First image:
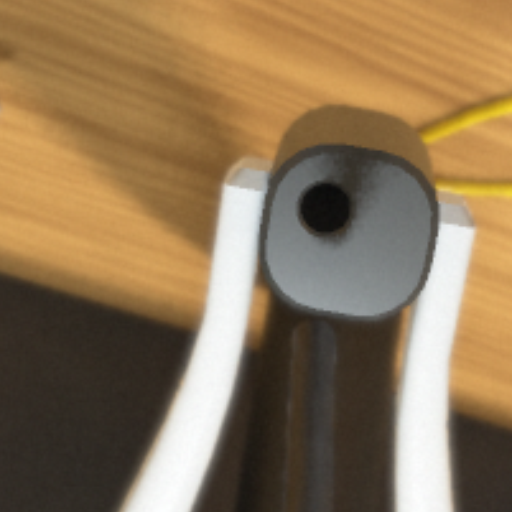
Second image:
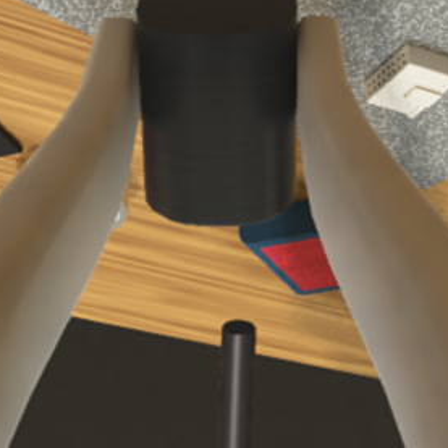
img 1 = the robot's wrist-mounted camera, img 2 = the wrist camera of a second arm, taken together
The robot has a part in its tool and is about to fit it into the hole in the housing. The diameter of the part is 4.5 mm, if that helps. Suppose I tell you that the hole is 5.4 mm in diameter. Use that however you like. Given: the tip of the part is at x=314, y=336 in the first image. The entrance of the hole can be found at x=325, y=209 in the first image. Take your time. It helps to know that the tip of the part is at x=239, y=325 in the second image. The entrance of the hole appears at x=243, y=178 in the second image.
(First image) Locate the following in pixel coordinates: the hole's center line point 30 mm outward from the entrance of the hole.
x=318, y=282
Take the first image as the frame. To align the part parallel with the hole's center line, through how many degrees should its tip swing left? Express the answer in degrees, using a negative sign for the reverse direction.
-0.3
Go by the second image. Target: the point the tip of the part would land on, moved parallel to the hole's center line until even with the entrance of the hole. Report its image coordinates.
x=237, y=218
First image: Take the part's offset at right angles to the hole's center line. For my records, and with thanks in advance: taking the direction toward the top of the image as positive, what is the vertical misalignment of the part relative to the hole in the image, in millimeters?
-9 mm
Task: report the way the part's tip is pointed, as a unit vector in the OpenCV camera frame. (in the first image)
[0.00, -0.62, 0.79]
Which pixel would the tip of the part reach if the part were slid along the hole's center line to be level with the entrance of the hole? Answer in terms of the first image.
x=318, y=294
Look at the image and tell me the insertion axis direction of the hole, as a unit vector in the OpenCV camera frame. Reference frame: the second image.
[-0.01, -0.94, -0.33]
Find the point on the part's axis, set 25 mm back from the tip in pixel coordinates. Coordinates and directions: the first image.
x=308, y=484
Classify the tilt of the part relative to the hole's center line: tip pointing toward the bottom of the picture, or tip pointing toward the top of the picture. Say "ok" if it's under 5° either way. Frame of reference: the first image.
up
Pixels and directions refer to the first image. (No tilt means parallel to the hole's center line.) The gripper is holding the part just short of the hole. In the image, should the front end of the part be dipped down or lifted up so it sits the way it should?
down
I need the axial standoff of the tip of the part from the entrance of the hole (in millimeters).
16 mm
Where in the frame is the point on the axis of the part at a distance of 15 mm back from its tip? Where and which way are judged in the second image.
x=234, y=439
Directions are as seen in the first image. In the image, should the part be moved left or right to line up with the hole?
Right
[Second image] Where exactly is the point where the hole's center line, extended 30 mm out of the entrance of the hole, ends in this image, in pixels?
x=246, y=367
